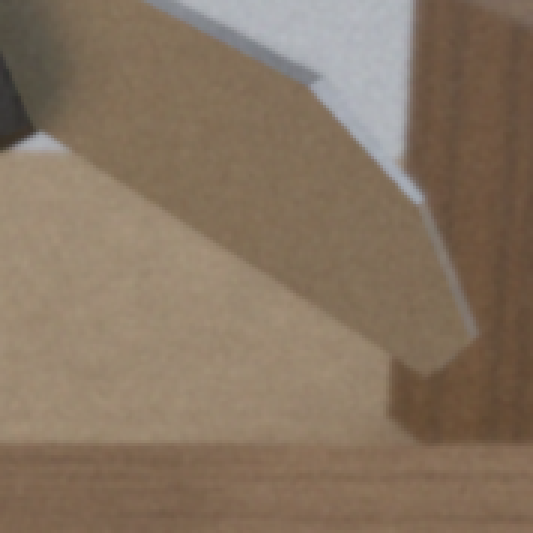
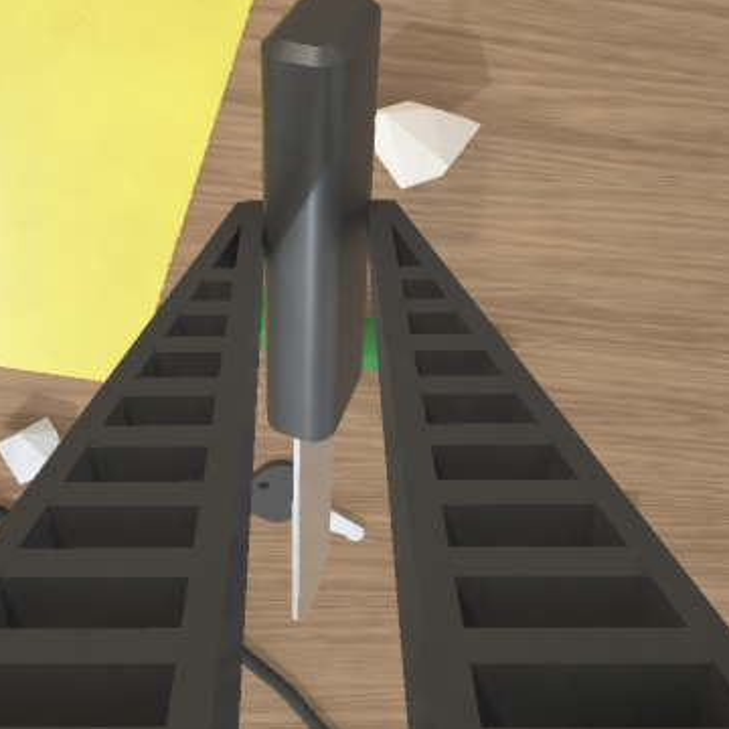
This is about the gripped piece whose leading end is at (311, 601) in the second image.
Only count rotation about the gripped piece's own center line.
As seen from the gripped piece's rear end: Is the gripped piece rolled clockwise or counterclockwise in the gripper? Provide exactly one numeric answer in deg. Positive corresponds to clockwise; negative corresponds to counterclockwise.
21

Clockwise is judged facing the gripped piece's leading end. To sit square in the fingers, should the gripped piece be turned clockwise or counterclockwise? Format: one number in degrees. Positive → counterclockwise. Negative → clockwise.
-21

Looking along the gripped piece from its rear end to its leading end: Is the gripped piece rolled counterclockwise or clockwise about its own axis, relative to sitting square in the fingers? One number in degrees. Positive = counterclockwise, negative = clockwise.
-21
